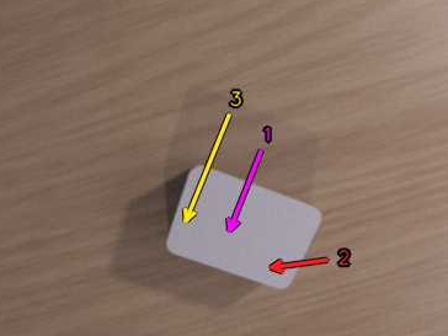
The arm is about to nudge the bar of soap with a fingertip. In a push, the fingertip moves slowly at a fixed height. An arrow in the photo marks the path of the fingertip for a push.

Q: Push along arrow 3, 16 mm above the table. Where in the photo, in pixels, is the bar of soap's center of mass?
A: (240, 227)

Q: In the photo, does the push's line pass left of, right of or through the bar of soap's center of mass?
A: Left of it

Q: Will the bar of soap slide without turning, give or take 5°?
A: No.
